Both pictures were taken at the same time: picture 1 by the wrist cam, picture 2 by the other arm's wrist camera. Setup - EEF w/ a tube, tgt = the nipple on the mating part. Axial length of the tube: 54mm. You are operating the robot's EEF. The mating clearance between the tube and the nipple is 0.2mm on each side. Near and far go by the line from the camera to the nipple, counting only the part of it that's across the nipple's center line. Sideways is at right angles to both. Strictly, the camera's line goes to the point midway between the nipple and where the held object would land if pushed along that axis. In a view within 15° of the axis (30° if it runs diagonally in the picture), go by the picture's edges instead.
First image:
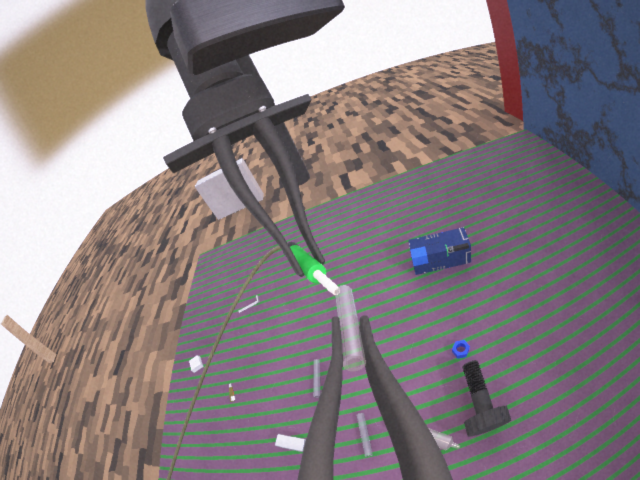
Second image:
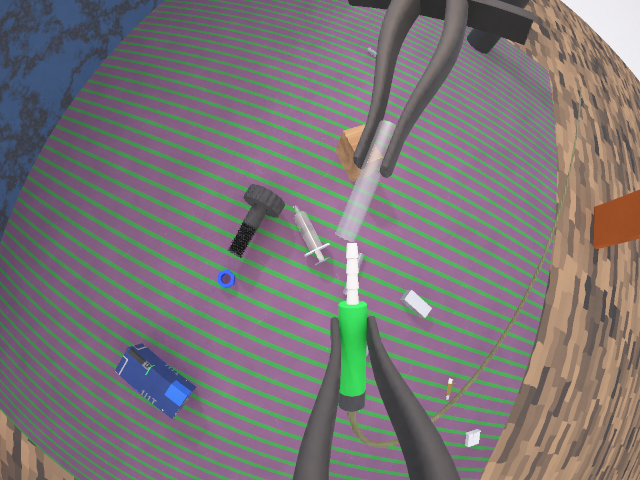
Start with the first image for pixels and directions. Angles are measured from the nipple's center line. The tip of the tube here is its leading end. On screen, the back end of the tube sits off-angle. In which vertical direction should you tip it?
Up
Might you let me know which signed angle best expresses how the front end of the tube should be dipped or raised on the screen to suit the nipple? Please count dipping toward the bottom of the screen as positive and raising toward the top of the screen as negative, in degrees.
+20°
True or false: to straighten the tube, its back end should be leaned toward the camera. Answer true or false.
false
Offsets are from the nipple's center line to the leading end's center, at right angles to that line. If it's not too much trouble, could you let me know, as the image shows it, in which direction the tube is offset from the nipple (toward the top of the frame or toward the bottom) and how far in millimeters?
Toward the top of the frame, 2.3 mm
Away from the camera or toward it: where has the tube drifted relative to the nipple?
Away from it
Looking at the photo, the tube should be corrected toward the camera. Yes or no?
Yes
